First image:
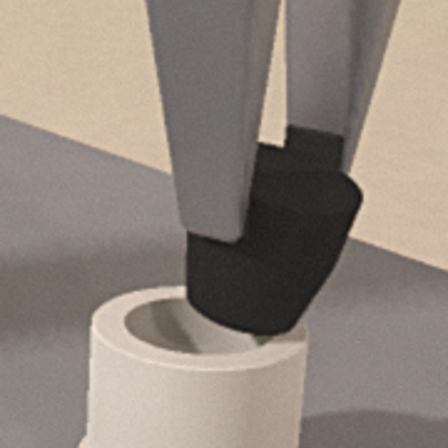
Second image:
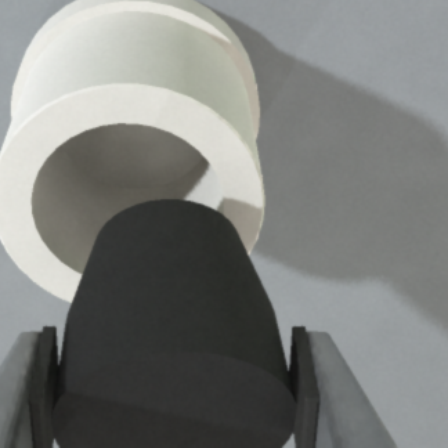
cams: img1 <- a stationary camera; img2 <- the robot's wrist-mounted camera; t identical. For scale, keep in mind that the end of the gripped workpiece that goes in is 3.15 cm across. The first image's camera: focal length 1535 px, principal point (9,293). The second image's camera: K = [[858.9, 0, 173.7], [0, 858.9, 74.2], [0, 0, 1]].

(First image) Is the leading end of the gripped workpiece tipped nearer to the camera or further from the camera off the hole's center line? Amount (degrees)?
5 deg further

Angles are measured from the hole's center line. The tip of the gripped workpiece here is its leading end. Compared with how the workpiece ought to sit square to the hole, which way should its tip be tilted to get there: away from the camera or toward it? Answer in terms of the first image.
Toward it

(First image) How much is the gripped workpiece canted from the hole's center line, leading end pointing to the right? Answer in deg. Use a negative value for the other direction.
-12

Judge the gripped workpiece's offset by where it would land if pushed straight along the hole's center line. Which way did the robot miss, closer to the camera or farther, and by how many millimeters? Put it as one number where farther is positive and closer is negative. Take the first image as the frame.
+2.6 mm
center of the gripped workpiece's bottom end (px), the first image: (240,306)
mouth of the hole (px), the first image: (199,324)
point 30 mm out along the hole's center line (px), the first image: (208,187)
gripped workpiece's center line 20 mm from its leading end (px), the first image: (267,221)
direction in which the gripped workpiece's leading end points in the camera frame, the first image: [-0.21, 0.86, 0.46]
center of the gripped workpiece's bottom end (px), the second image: (167,250)
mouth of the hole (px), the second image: (127,208)
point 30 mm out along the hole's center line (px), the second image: (116,335)
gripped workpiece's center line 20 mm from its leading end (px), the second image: (172,357)
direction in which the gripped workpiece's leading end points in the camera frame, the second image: [-0.04, -0.61, 0.79]
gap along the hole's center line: 3.8 mm
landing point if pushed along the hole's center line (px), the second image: (167,236)
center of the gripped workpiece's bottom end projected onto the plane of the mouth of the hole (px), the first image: (239,322)
